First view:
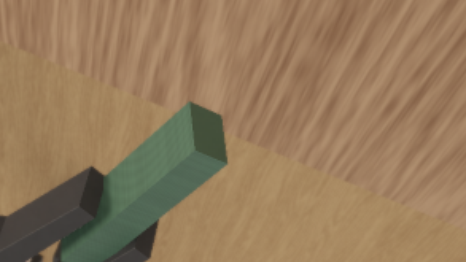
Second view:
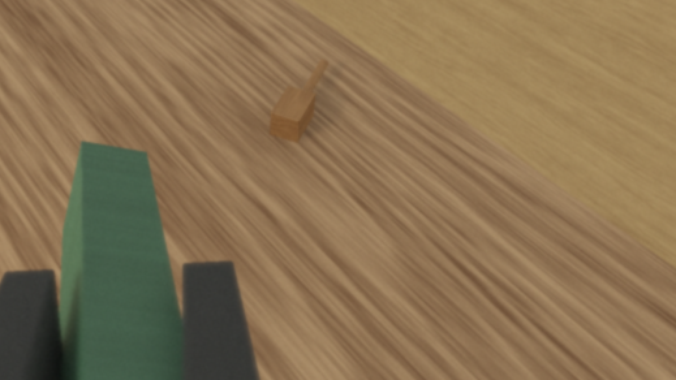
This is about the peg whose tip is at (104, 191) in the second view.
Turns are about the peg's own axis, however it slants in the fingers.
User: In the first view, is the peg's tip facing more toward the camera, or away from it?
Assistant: toward
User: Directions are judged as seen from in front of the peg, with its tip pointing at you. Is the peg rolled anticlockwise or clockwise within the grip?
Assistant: anticlockwise
